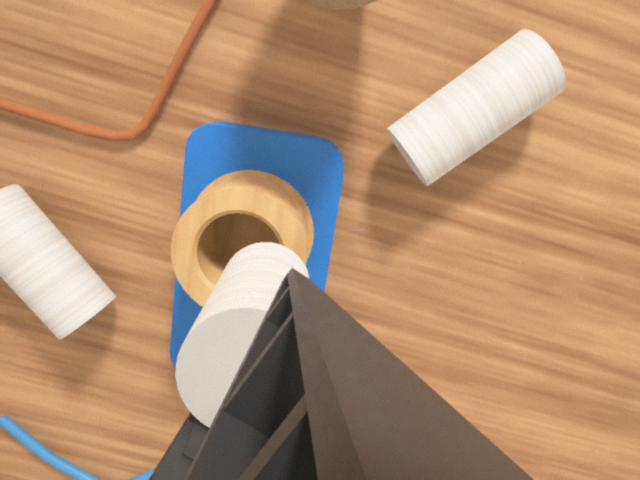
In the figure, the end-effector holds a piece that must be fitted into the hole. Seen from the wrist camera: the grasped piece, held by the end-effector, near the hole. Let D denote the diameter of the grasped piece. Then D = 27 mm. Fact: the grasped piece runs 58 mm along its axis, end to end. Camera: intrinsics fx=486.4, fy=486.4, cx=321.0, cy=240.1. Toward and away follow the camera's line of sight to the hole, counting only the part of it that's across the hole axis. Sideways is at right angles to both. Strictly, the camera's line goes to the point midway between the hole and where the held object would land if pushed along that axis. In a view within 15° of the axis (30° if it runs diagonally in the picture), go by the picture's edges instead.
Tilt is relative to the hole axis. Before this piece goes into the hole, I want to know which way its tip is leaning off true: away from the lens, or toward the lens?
Away from the lens
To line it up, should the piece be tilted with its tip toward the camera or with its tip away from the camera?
Tilt it 4° with its tip toward the camera.
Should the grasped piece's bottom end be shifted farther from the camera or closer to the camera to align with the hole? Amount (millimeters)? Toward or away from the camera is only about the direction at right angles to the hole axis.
Closer, 2.1 mm
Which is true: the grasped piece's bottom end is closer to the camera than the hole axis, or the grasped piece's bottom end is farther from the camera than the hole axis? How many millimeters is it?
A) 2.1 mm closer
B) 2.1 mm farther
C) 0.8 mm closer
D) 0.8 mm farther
B
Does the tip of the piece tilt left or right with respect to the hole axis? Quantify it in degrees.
Left, 1 deg
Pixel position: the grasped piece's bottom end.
[266, 284]
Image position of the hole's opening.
[238, 255]
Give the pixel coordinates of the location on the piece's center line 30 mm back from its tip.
[258, 320]
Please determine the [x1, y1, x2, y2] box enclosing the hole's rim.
[196, 214, 281, 295]
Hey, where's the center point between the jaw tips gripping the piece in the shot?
[256, 334]
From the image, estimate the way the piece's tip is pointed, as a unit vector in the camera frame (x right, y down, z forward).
[-0.05, -0.21, 0.98]
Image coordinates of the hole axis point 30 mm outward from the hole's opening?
[220, 288]
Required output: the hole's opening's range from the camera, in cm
16.1 cm
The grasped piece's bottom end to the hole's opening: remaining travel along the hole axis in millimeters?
9.6 mm
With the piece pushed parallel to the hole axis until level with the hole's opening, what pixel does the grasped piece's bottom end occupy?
[269, 274]
